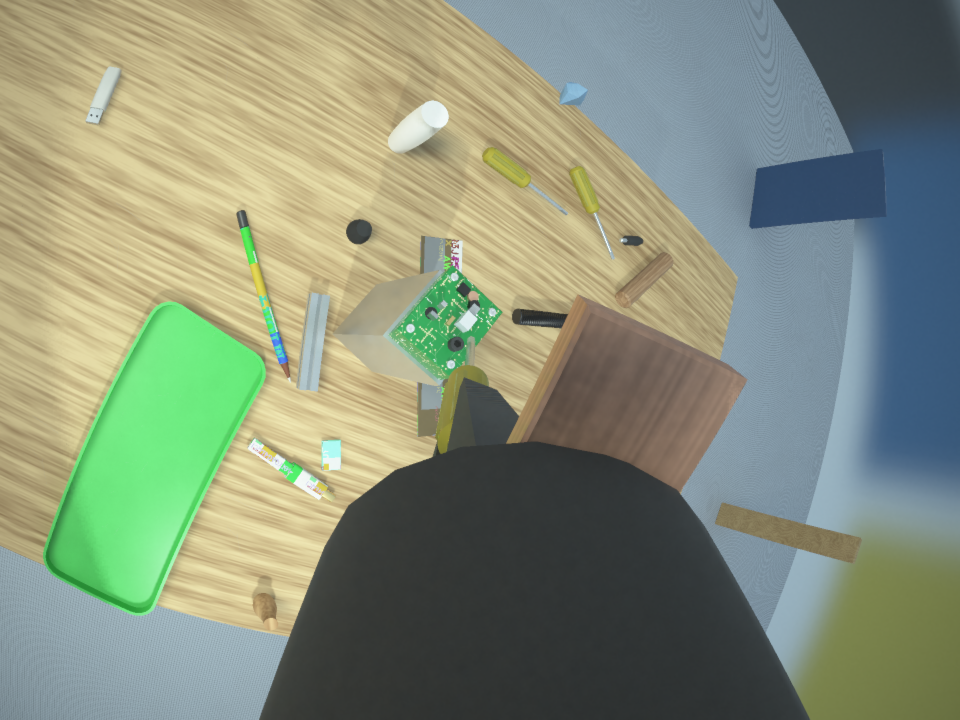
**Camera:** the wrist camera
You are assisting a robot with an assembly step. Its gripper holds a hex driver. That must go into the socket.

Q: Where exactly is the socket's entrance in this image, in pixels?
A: (457, 343)
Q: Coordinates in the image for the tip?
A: (471, 339)
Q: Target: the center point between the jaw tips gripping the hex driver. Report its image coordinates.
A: (466, 412)
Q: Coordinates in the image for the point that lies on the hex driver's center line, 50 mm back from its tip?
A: (469, 373)
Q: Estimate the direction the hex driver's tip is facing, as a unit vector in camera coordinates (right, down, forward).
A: [0.00, -0.33, 0.94]
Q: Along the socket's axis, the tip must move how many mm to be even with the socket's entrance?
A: 20 mm
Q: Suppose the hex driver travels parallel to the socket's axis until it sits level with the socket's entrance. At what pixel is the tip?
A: (458, 344)
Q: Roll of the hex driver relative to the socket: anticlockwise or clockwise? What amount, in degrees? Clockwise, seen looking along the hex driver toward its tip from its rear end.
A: Unclear from this view: probably between 17.0 degrees anticlockwise and 49.0 degrees anticlockwise. I'd look again from closer, or from another side.
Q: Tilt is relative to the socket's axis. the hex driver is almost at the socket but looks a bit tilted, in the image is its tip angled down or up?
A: its tip is angled up.
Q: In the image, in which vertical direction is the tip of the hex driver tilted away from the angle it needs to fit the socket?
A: Up
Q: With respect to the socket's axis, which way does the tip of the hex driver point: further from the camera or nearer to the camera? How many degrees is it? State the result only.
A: further, 30.1 degrees
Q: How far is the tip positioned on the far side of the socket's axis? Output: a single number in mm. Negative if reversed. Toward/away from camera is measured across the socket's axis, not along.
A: 0
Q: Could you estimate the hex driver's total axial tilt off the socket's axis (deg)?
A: 33.5 degrees
